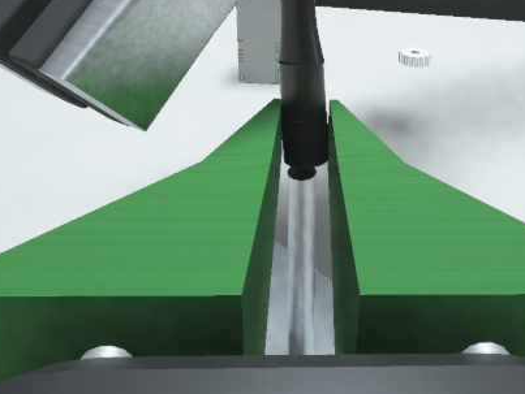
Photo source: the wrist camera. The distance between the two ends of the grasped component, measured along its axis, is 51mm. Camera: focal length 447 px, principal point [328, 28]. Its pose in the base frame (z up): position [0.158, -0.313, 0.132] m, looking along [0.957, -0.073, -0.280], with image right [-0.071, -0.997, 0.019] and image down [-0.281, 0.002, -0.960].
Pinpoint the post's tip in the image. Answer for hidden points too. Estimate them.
[301, 171]
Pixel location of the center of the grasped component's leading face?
[306, 159]
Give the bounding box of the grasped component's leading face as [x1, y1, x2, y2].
[283, 150, 329, 169]
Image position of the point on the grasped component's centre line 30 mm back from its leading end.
[299, 40]
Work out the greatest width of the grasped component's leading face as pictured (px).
46 px
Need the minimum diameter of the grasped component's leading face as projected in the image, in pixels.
19 px
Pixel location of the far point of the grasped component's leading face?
[307, 150]
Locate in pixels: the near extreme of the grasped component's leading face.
[306, 169]
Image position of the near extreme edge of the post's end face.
[301, 180]
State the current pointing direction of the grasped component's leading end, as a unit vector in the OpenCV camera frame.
[0.05, 0.99, 0.12]
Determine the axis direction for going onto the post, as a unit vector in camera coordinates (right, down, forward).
[-0.02, 0.96, 0.28]
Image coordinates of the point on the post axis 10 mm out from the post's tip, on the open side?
[302, 136]
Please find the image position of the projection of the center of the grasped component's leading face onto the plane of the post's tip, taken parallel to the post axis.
[306, 170]
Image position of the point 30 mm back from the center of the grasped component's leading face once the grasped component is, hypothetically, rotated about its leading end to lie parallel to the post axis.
[307, 45]
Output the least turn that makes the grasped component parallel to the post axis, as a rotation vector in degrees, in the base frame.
[4, -10, 0]
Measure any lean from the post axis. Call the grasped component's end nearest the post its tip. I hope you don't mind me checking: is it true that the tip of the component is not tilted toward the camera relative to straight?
No
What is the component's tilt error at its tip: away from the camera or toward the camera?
The tip is off by 10° toward the camera.
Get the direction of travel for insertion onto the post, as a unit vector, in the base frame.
[0.00, 0.00, -1.00]
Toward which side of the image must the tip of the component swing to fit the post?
Left
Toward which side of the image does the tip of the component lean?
Right
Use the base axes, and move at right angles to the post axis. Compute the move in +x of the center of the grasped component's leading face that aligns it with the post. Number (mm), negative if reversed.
-0.5
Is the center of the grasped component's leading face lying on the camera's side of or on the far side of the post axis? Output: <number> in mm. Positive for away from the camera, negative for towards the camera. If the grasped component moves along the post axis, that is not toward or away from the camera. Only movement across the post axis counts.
0.5
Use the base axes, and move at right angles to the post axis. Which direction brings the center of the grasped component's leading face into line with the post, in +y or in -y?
+y
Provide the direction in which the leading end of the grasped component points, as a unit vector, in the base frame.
[-0.17, -0.06, -0.98]
